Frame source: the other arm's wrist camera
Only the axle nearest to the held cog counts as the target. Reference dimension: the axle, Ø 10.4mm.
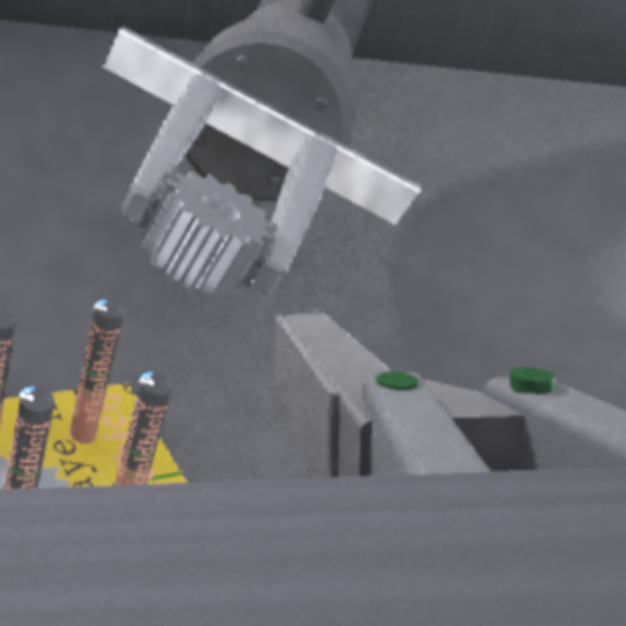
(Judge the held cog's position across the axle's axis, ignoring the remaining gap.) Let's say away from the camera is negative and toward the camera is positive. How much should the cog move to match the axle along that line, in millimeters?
+5.7 mm
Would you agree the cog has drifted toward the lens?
No
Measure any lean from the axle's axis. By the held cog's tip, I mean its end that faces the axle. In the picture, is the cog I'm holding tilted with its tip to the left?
Yes
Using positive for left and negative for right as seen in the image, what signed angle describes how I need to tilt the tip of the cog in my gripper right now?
-13.2°
